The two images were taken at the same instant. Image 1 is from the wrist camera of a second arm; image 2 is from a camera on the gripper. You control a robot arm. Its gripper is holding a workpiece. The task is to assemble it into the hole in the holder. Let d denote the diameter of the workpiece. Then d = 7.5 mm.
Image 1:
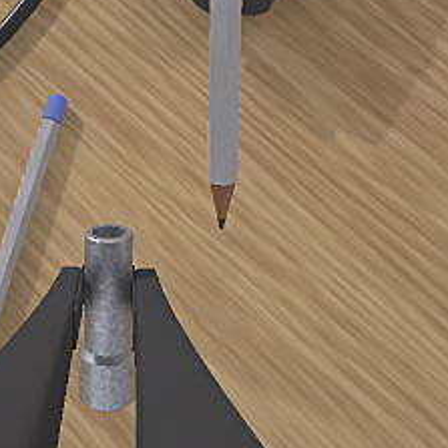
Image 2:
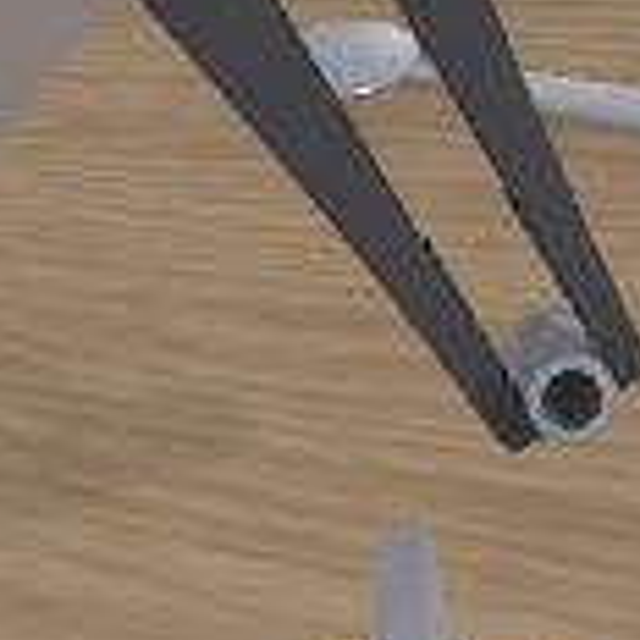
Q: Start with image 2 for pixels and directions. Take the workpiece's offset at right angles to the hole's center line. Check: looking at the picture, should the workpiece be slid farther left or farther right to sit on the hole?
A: Farther right
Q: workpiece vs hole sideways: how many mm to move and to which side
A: 21.7 mm, right
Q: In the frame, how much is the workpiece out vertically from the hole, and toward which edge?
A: 16.7 mm, toward the bottom edge
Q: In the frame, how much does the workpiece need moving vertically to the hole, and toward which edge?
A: 16.7 mm, toward the top edge
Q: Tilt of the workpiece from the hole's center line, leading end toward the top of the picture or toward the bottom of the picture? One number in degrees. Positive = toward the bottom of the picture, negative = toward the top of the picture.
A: 2
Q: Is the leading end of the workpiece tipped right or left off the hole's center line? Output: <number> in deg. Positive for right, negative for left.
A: -1
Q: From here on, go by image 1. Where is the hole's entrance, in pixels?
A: x=108, y=232
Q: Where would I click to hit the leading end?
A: x=221, y=228
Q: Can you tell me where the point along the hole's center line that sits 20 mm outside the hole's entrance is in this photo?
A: x=109, y=150
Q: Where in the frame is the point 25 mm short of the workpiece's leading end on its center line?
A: x=223, y=128
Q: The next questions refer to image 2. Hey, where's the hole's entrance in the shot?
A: x=572, y=400
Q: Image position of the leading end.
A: x=404, y=527
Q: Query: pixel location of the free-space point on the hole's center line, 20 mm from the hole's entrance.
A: x=583, y=426
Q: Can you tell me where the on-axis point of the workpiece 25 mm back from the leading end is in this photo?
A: x=405, y=566
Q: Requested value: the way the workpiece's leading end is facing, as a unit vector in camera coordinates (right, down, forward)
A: [-0.03, -0.14, 0.99]
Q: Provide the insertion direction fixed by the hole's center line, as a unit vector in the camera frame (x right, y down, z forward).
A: [0.00, -0.18, 0.98]
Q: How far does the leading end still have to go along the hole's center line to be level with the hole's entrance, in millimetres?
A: 0.2 mm
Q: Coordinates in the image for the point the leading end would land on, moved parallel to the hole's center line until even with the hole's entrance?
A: x=404, y=526
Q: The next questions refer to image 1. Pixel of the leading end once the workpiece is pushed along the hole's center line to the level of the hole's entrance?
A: x=221, y=229
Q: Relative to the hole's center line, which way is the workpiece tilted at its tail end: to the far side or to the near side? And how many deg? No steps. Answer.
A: 1° to the near side
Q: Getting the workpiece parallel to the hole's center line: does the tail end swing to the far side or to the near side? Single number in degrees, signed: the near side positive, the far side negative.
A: -1
